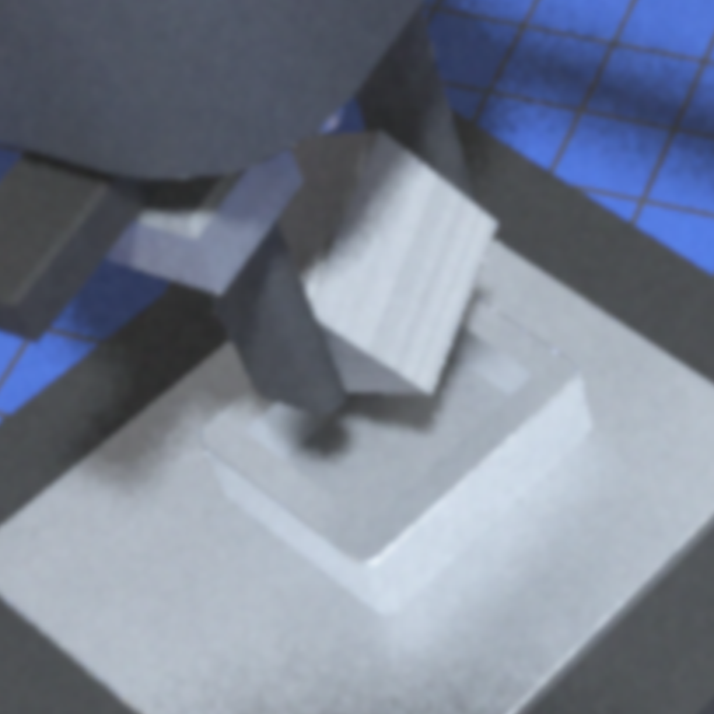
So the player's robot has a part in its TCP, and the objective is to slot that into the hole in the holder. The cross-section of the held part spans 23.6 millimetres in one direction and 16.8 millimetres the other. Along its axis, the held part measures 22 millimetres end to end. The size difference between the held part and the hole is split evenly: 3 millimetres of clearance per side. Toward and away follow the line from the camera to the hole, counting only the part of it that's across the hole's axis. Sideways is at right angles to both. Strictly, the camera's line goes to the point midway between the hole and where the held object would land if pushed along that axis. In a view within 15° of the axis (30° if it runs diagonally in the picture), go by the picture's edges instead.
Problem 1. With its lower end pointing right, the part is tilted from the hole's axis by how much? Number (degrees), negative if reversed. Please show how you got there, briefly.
Lower end at [421, 310]
20 mm back along its center line: [302, 226]
If it were straight, that would be at [386, 199]
The difference has a component of 88.8 px left
At about 8.82 px/mm, that's 88.8 / 8.82 = 10.1 mm
Its back end leans asin(10.1 / 20) = 30° that way, so its lower end points right
Final answer: 30
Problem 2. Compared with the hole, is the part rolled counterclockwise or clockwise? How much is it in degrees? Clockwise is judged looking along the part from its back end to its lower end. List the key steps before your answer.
Across its lower end, its midline runs from [390, 390] to [452, 232]
Matched to the hole, that would run from [373, 385] to [469, 235]
So it's rolled about 18° counterclockwise
Final answer: counterclockwise, 18 deg
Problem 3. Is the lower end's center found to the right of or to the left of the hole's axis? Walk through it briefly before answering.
Lower end at [421, 310], hole at [390, 402]
Gap along the axis ≈ 12.7 mm
Pushed straight in, it lands at [441, 372]
Its miss has a component of 57.6 px right
Scale that way ≈ 7.87 px/mm
Offset = 57.6 / 7.87 = 7.3 mm
Final answer: right
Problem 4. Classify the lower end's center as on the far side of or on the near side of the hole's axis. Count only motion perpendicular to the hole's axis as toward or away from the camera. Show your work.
Lower end at [421, 310], hole at [390, 402]
Gap along the axis ≈ 12.7 mm
Pushed straight in, it lands at [441, 372]
Its miss has a component of 13.5 px to the far side
Scale that way ≈ 6.08 px/mm
Offset = 13.5 / 6.08 = 2.2 mm
Final answer: far side
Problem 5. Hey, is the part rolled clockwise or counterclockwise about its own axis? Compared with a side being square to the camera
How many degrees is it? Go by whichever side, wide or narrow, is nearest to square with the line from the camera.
counterclockwise, 23 deg
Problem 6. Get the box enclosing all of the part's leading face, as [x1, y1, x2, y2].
[349, 230, 495, 392]
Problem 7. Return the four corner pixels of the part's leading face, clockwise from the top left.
[411, 233], [495, 230], [432, 392], [349, 388]
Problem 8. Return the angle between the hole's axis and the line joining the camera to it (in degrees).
39 deg
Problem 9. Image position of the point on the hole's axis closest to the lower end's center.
[368, 340]
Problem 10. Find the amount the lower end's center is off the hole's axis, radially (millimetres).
7.6 mm
